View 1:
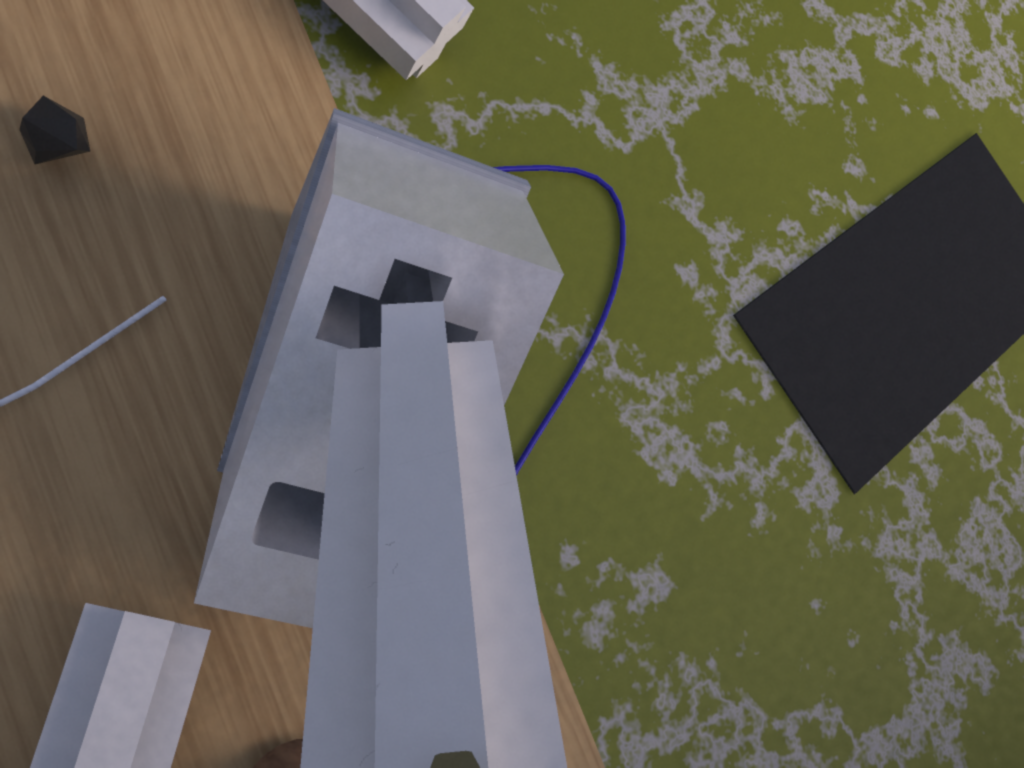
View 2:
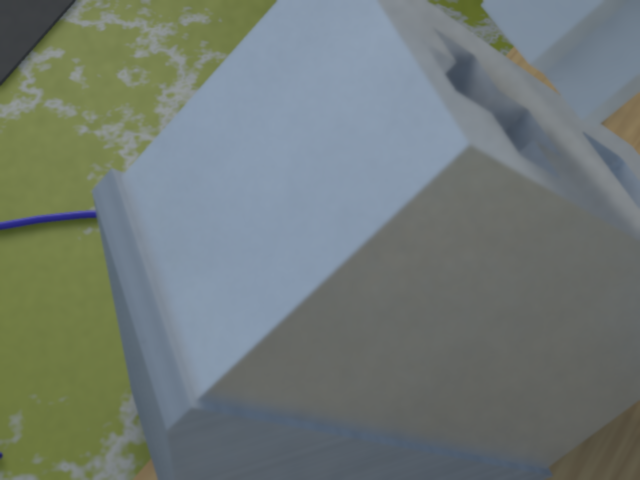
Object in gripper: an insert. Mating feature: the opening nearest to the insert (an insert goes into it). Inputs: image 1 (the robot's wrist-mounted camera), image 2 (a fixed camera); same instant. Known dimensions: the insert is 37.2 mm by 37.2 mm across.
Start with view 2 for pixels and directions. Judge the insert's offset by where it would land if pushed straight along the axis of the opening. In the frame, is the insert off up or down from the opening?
up
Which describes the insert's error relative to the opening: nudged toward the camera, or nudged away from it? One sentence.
It's nudged away from the camera.
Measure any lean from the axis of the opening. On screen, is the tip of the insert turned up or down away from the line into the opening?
up
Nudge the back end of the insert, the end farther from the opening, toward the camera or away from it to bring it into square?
Toward the camera
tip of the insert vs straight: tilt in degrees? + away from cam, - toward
-4°
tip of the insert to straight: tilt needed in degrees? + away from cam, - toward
+4°
